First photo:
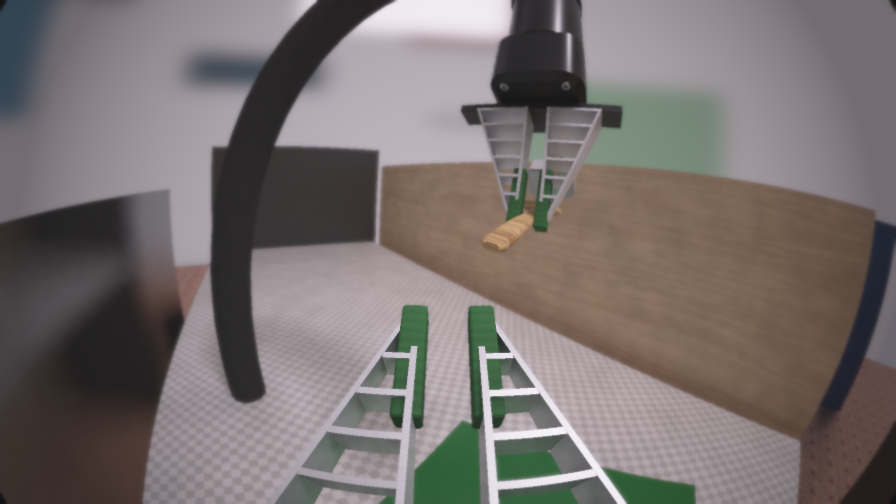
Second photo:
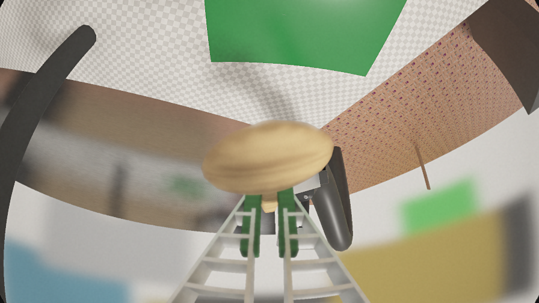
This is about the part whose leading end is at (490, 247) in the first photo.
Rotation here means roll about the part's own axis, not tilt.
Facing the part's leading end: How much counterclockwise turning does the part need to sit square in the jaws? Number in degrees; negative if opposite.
11
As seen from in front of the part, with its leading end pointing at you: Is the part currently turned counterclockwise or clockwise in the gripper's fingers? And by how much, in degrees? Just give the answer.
11° clockwise
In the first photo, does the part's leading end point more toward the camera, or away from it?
Toward
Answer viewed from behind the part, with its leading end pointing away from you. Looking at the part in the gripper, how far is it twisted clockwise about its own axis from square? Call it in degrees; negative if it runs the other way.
-11
